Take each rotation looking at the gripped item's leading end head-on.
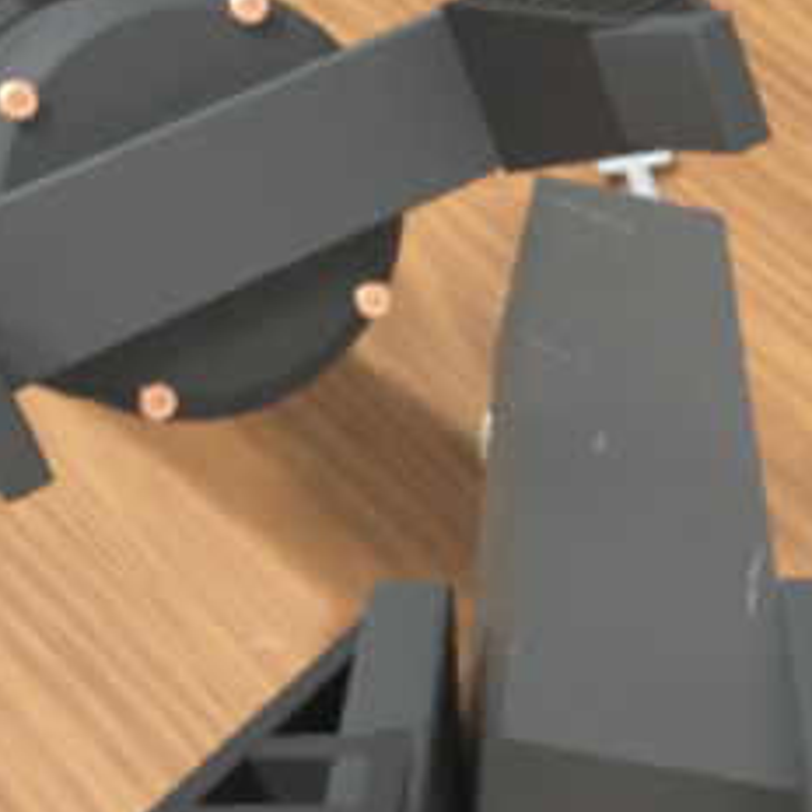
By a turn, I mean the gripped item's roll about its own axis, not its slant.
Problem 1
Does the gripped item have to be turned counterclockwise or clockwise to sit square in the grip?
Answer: Clockwise
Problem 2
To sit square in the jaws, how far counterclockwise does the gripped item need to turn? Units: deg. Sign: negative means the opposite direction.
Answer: -14
